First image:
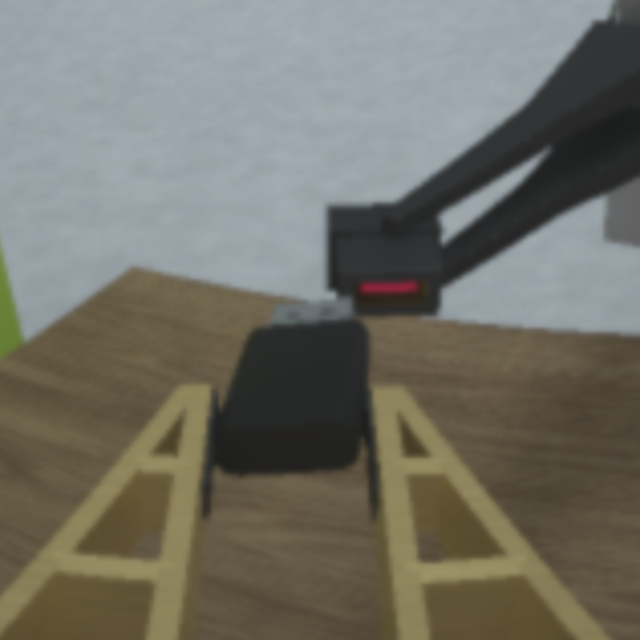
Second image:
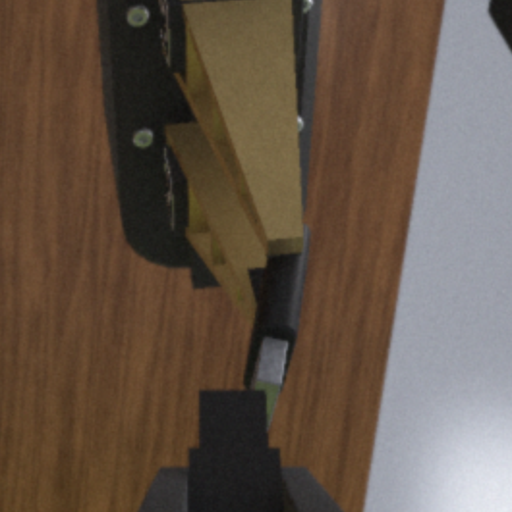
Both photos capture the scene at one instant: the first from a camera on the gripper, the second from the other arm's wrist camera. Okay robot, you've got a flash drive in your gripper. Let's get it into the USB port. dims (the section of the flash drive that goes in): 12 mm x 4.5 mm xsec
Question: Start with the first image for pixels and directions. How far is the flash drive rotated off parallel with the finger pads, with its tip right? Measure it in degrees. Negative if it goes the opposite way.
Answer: 5
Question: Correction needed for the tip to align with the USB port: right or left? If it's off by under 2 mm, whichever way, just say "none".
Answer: Right
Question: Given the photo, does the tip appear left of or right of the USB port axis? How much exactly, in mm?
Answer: 12.4 mm left
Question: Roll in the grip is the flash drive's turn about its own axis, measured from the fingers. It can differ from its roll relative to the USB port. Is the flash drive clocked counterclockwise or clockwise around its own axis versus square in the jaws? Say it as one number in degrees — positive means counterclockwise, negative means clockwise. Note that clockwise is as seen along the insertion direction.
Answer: 9
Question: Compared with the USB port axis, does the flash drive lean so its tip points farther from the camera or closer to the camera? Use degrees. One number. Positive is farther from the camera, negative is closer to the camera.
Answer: 9
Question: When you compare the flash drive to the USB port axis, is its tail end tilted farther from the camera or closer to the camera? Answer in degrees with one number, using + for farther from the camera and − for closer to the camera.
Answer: -9
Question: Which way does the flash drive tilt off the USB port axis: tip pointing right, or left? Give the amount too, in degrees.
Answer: 4° right
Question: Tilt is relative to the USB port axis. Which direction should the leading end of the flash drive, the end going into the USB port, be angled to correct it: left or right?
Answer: left
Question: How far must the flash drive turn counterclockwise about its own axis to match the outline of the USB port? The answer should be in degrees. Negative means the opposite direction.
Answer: -9
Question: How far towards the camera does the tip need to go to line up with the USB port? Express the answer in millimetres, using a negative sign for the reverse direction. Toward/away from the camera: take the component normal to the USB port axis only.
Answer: -7.1
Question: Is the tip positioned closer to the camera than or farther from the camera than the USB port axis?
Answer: Closer
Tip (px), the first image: [315, 313]
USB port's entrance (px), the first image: [390, 294]
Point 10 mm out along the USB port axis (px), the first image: [394, 323]
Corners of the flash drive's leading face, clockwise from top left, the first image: [274, 304], [351, 296], [355, 321], [278, 328]
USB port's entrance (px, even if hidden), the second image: [231, 425]
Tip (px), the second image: [261, 406]
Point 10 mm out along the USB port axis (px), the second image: [230, 379]
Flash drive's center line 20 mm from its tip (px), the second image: [273, 334]
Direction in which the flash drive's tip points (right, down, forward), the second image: [-0.15, 0.64, -0.75]
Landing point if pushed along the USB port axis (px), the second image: [265, 477]
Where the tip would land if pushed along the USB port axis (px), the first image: [313, 267]
